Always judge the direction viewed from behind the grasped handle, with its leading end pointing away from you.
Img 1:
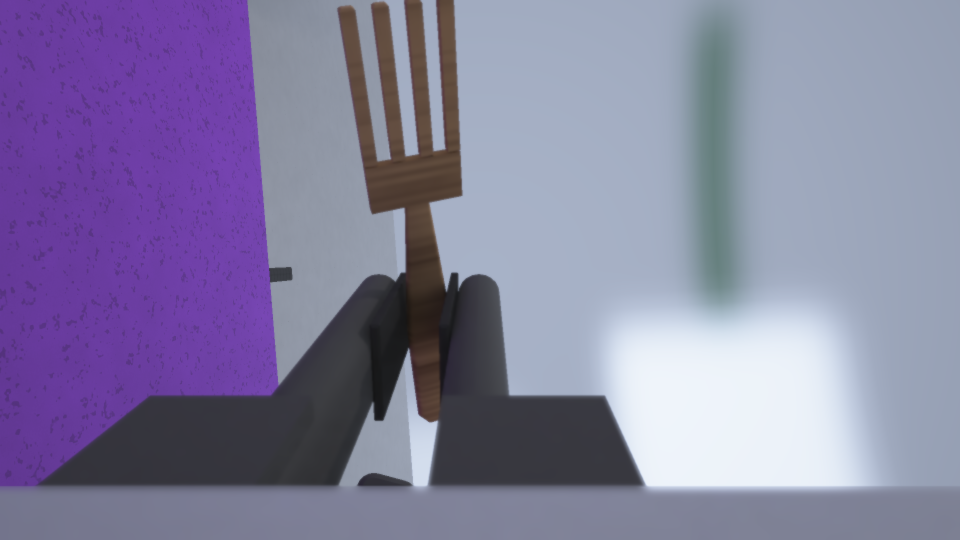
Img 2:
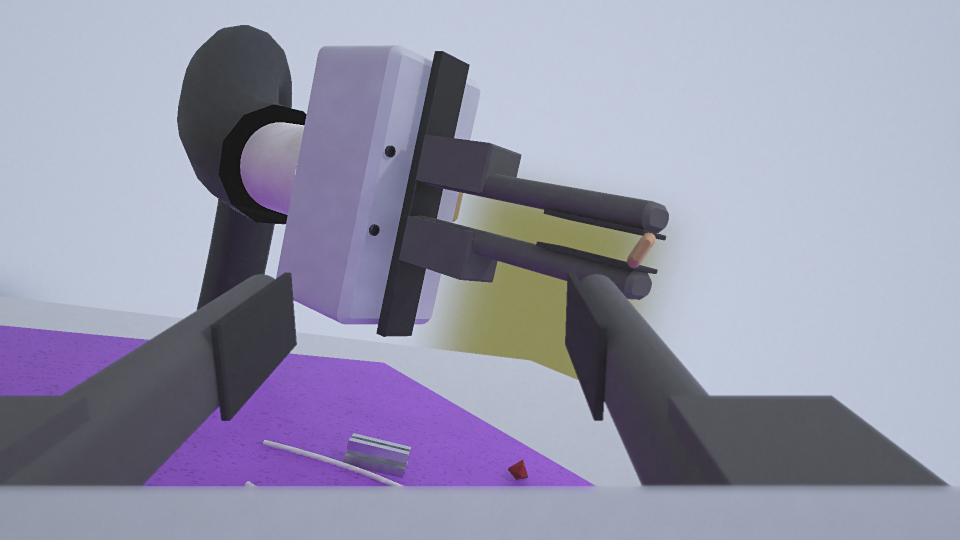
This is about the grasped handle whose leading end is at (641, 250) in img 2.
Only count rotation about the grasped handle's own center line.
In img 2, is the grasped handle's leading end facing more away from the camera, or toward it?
toward
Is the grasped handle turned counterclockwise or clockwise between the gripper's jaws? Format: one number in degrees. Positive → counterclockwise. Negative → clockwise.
20
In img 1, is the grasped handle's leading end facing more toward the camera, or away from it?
away
